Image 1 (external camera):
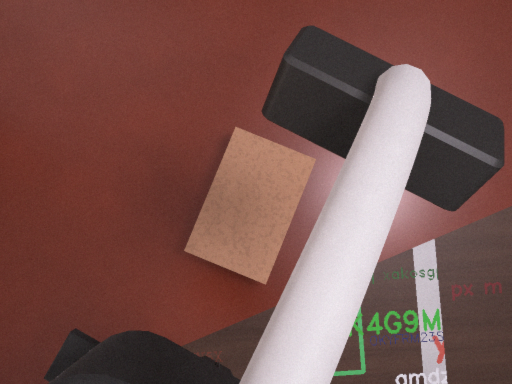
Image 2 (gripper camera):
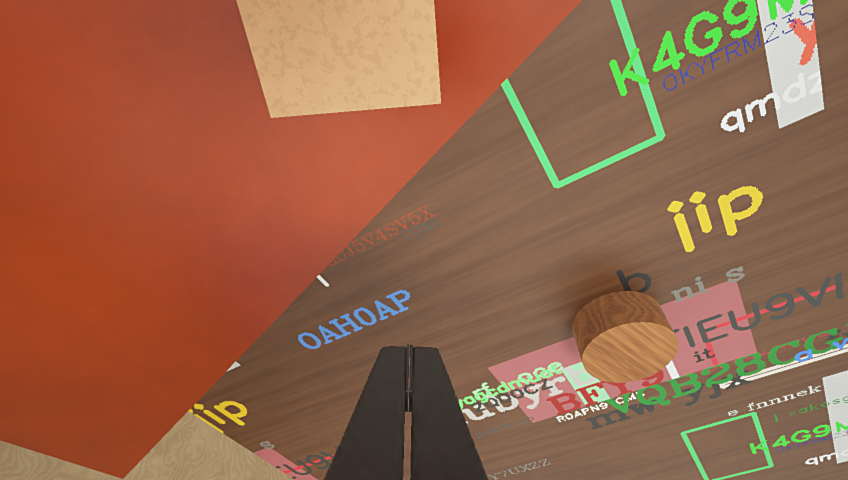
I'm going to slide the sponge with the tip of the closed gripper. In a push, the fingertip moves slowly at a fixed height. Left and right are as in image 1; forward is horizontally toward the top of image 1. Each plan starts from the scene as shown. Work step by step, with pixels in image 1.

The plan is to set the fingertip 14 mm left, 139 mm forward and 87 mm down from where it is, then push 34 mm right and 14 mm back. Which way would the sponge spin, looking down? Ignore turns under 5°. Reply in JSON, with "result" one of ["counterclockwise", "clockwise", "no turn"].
Center of mass: [250, 205]
Path: [206, 128] to [253, 147]
Looking along the push, its line passes 38 mm left of the center of mass.
Pushing on the left turns it clockwise.
Answer: {"result": "clockwise"}

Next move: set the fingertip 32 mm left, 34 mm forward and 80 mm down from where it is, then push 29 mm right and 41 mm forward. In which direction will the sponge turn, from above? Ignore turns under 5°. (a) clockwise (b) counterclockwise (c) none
Center of mass: [250, 205]
Path: [176, 280] to [219, 219]
Looking along the push, its line passes 12 mm left of the center of mass.
Pushing on the left turns it clockwise.
Answer: a
